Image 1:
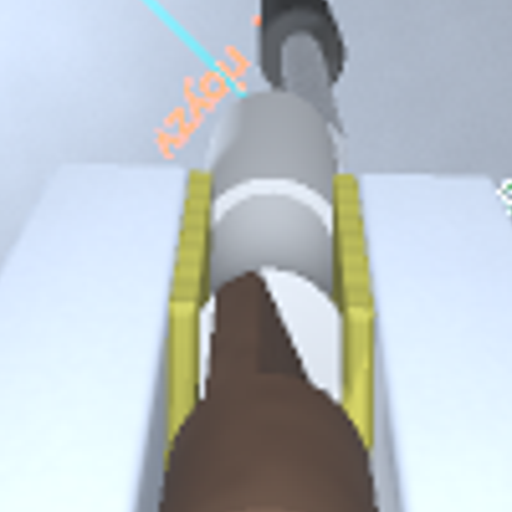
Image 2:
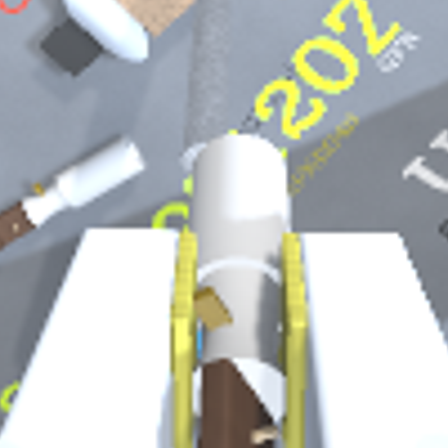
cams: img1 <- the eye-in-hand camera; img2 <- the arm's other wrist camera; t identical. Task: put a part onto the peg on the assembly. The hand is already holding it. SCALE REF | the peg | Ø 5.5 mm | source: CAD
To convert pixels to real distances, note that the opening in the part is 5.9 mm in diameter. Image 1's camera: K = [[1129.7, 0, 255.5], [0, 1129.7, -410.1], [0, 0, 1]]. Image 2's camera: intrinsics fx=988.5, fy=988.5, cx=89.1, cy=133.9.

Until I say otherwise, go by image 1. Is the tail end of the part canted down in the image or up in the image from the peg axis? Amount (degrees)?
4 degrees down
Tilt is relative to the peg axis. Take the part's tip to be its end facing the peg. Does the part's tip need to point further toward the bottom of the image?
Yes
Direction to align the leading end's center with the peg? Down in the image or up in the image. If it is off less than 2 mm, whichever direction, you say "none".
none
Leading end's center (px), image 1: (272, 156)
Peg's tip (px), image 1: (318, 155)
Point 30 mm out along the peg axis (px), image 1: (337, 274)
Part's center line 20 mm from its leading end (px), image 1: (271, 246)
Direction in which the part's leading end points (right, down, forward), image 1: [0.02, 0.17, 0.99]
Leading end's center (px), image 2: (238, 172)
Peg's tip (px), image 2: (204, 162)
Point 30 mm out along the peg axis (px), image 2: (194, 347)
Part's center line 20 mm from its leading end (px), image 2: (238, 280)
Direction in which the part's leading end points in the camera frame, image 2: [0.13, -0.53, 0.84]
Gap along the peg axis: 1.6 mm
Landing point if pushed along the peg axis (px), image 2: (238, 163)
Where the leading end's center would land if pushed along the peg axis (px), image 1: (272, 151)
